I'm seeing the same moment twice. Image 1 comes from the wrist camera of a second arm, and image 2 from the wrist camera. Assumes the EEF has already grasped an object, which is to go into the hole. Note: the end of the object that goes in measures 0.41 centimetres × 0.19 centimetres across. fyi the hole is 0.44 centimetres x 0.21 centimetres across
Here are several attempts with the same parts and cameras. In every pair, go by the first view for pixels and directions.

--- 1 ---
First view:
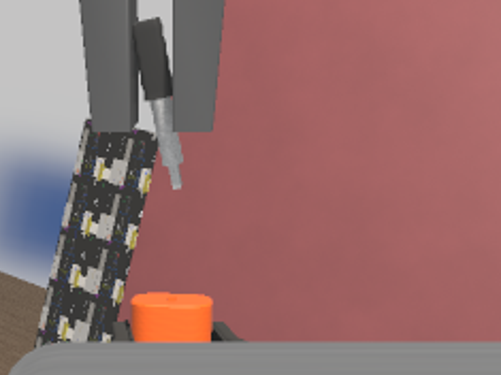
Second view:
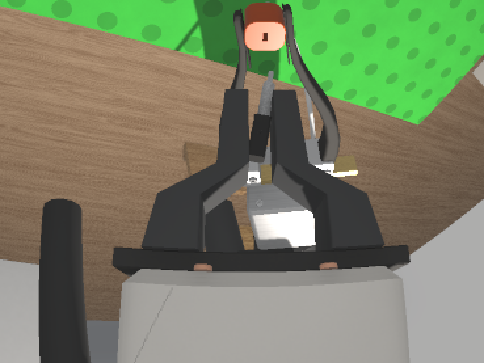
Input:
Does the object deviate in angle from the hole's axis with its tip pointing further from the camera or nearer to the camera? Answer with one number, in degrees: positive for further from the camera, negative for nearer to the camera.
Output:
14

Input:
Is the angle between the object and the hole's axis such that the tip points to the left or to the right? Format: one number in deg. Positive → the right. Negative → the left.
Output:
11

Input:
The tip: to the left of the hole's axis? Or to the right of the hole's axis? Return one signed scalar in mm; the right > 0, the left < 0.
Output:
1.0

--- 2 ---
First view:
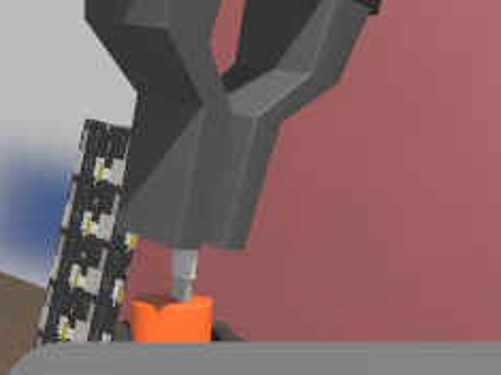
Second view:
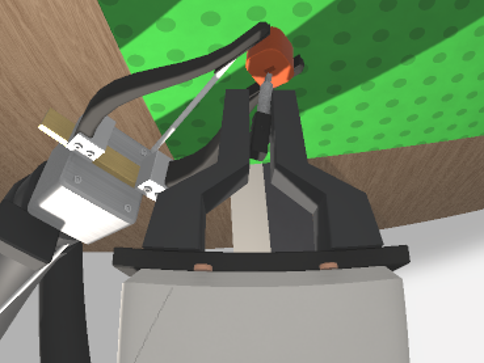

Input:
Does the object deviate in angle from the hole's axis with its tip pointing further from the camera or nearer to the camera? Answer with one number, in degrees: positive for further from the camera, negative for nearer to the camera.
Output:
8

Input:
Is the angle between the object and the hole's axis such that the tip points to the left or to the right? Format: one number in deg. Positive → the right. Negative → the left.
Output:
-4

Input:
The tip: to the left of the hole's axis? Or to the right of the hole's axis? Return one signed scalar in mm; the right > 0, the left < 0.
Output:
2.1

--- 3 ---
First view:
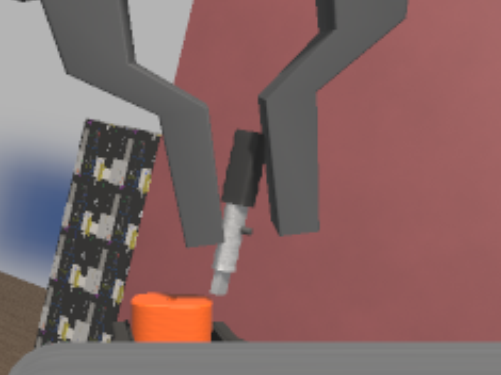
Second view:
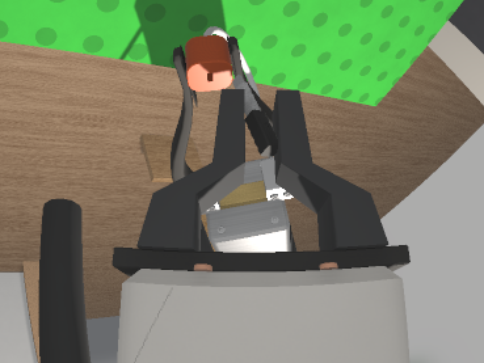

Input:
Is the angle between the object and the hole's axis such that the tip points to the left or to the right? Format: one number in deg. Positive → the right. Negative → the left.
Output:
-11

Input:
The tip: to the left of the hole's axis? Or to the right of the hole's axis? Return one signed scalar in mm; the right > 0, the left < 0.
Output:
10.2
